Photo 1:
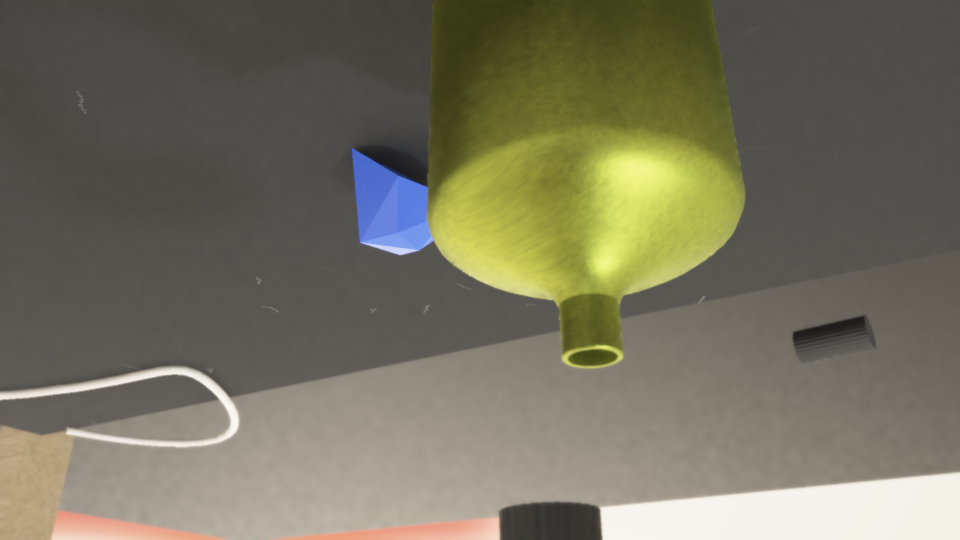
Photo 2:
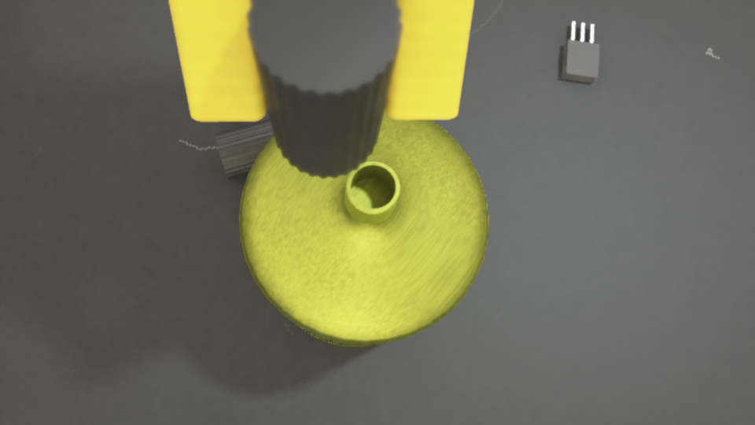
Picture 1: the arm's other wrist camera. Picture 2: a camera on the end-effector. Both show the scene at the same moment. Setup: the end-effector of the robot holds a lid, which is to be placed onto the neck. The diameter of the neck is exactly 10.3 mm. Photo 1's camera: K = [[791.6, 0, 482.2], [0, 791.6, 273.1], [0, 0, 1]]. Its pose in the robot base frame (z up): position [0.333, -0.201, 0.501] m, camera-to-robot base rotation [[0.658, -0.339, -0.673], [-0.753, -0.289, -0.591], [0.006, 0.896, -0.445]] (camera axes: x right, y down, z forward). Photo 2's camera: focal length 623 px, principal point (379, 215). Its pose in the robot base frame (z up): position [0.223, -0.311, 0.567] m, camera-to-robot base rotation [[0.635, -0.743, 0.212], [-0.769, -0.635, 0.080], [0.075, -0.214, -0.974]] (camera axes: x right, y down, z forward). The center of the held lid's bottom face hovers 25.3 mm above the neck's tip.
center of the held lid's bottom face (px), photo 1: (549, 510)
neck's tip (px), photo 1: (592, 358)
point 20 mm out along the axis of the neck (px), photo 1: (601, 478)
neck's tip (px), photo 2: (373, 186)
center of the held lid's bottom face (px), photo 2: (326, 127)
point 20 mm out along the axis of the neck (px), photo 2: (381, 153)
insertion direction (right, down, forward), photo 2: [-0.08, 0.21, 0.97]
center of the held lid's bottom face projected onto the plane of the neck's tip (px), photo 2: (327, 175)
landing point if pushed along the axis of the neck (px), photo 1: (542, 353)

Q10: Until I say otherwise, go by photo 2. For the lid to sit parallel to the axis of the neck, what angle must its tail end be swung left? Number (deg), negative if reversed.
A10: 0

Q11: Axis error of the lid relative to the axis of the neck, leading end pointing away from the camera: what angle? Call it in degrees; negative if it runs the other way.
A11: 0

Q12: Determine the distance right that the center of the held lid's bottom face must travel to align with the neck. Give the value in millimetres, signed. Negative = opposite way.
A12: +8.7

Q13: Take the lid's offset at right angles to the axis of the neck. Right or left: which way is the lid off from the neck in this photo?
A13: It's off to the left.

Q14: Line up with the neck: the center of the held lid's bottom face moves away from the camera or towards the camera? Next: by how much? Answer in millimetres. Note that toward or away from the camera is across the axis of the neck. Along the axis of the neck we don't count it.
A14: 1.1 mm towards

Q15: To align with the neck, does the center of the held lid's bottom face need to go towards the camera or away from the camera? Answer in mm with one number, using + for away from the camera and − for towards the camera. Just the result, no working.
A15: -1.1

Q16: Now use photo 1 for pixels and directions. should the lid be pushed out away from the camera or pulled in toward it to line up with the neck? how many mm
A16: pushed out away from the camera, 3.2 mm
